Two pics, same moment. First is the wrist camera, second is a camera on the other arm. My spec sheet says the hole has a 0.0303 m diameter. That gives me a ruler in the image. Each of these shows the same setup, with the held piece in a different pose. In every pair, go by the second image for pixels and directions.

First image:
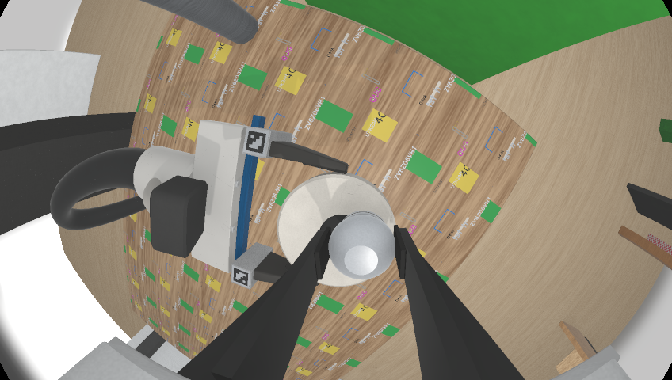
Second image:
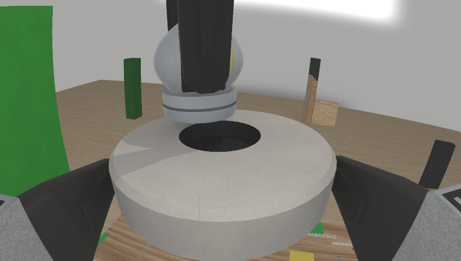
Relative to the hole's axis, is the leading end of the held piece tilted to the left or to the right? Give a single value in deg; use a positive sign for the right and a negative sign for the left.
0
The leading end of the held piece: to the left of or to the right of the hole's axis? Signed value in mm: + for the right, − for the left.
-7
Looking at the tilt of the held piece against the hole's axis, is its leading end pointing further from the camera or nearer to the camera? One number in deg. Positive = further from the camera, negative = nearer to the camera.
0

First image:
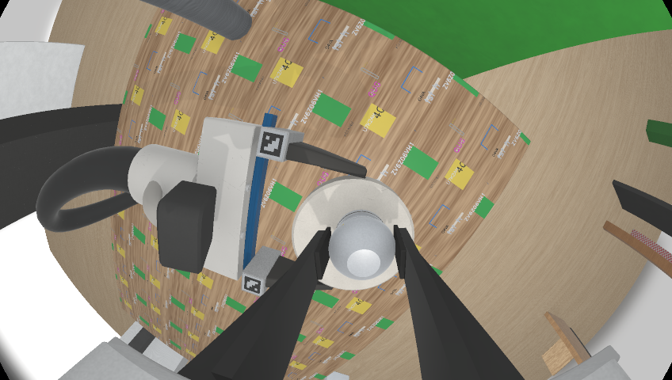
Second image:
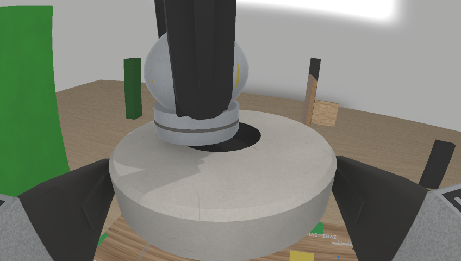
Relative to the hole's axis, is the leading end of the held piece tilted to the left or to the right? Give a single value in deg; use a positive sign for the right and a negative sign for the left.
-2
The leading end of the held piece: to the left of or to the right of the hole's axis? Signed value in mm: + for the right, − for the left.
-8
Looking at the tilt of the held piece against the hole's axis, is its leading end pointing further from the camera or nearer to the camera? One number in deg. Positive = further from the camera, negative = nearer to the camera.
-1

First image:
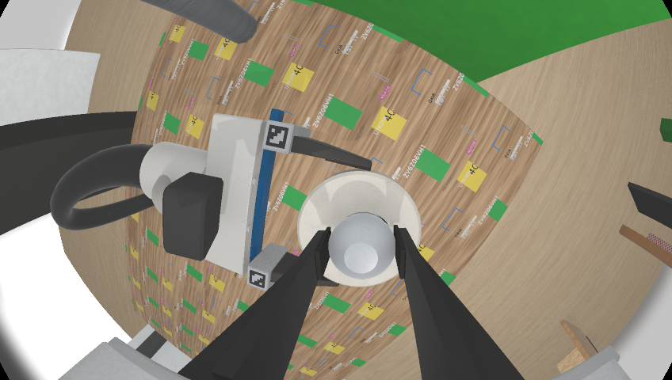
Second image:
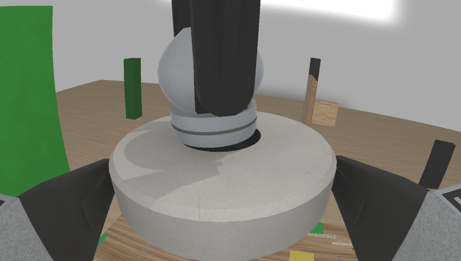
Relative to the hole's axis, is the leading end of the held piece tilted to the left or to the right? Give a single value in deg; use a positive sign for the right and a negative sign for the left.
3
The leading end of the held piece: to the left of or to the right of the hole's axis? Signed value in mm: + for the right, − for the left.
-2
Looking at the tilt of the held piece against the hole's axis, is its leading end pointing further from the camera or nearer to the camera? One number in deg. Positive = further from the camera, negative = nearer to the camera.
1

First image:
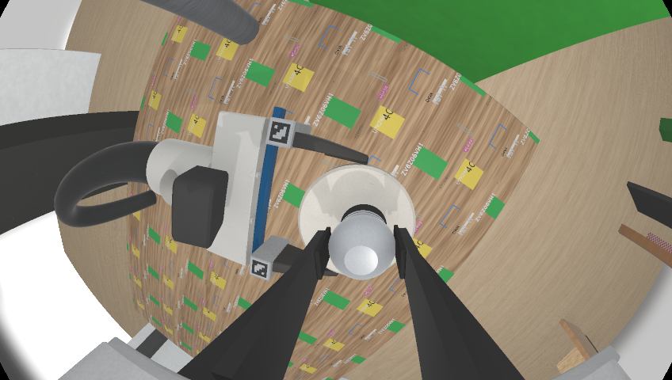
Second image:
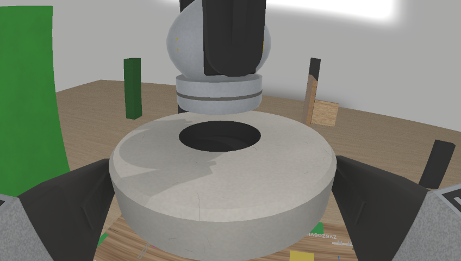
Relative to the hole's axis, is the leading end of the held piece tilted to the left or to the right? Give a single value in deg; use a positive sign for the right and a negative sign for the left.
0
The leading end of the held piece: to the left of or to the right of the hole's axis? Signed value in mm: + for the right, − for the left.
0
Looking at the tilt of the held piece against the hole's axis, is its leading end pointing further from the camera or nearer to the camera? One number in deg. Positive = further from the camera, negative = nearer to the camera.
0

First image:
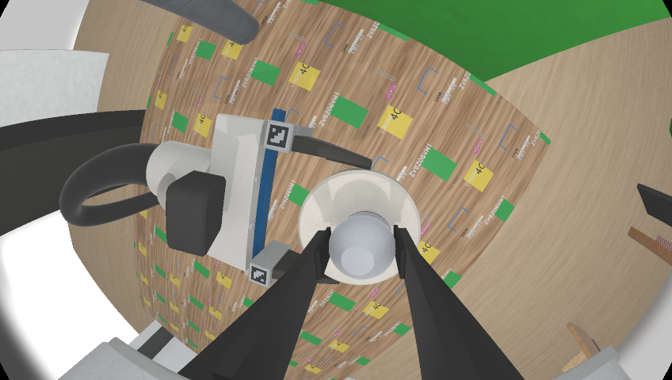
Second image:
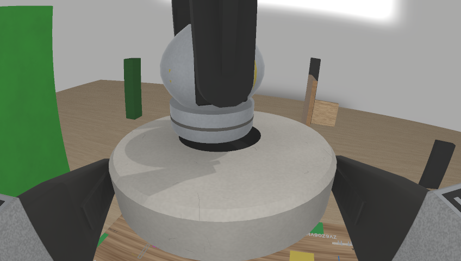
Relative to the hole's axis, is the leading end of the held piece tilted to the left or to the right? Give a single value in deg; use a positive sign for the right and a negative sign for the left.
-1
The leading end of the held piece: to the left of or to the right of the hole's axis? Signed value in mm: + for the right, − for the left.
-3
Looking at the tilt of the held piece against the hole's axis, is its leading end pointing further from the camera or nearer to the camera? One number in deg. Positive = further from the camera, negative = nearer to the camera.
4
